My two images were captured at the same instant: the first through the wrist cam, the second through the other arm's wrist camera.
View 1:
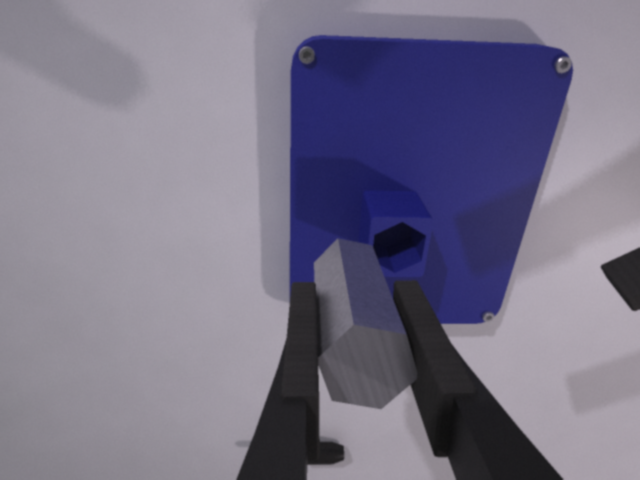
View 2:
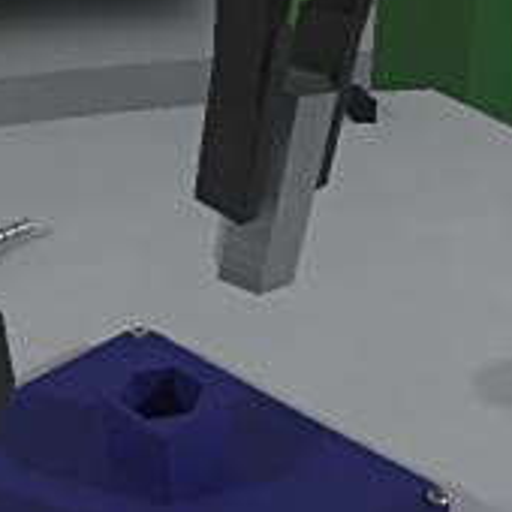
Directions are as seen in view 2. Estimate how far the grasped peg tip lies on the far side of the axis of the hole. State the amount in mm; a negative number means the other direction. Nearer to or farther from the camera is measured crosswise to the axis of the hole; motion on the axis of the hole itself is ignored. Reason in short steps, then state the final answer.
View 2: tip at (253, 268), hole at (161, 392)
View 1: tip at (347, 269), hole at (398, 248)
Let g be the gap along the axis, d the offset away from view 2's camera, and s the offset to the right in view 2
s ≈ 22.9 mm
In view 2 it looks 27.2 mm out along the axis: 0.78 g + 0.62 d - 0.05 s = 27.2
In view 1 it looks -16.0 mm across the axis (right is positive): -0.94 d - 0.35 s = -16.0
Solving: g = 29.6 mm, d = 8.5 mm
So: +8.5
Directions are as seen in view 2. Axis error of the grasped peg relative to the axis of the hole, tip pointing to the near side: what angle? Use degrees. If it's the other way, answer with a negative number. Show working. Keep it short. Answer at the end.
Tip at (253, 268)
30 mm back along its center line: (275, 154)
If it were straight, that would be at (255, 147)
The difference has a component of 5.0 px to the near side
At about 1.59 px/mm, that's 5.0 / 1.59 = 3.1 mm
Its rear end leans asin(3.1 / 30) = 6° that way, so its tip points to the far side
So: -6
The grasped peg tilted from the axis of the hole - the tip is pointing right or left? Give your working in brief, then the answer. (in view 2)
Tip at (253, 268)
30 mm back along its center line: (275, 154)
If it were straight, that would be at (255, 147)
The difference has a component of 18.8 px right
At about 4.62 px/mm, that's 18.8 / 4.62 = 4.1 mm
Its rear end leans asin(4.1 / 30) = 8° that way, so its tip points left
So: left
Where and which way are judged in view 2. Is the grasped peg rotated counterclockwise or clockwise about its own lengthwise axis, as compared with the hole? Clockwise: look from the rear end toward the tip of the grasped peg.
counterclockwise
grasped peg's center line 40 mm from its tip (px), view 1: (363, 346)
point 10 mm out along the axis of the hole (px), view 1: (404, 262)
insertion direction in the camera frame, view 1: [-0.04, -0.49, 0.87]
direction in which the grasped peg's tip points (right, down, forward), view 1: [-0.02, -0.34, 0.94]
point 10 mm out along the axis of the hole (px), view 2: (158, 359)
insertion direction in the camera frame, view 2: [-0.03, 0.89, 0.45]
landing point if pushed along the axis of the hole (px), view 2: (251, 369)
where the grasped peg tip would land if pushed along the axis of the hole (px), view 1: (339, 223)
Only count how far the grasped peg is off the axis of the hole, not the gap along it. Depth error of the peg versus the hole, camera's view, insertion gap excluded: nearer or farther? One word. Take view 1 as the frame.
nearer
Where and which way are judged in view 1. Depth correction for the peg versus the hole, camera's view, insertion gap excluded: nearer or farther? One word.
farther
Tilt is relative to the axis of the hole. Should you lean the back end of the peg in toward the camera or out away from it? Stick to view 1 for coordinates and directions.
away
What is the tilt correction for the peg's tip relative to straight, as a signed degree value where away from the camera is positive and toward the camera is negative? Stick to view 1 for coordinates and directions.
-10°
